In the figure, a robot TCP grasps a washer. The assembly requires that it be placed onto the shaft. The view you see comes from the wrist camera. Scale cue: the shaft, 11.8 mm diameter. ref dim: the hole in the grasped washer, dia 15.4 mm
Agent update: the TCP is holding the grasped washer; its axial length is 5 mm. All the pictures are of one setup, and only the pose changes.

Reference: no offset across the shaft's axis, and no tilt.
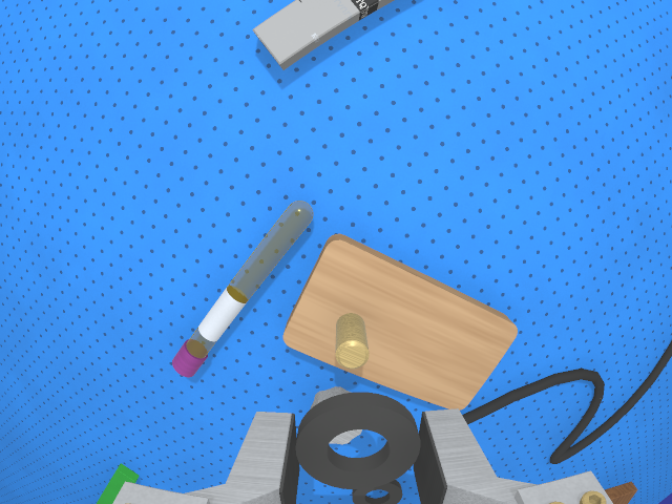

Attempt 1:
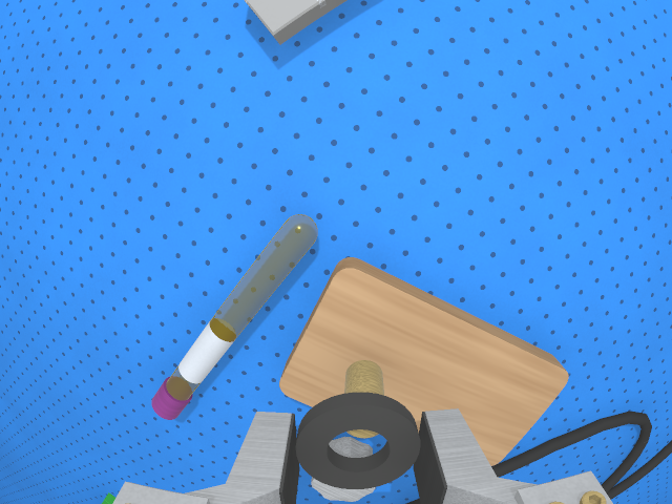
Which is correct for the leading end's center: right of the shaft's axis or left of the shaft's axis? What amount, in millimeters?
2 mm left
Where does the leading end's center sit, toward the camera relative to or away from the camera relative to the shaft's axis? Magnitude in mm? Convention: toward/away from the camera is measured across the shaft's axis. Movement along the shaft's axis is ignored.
0 mm
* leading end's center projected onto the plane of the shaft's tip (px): (357, 426)
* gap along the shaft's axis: 5 mm
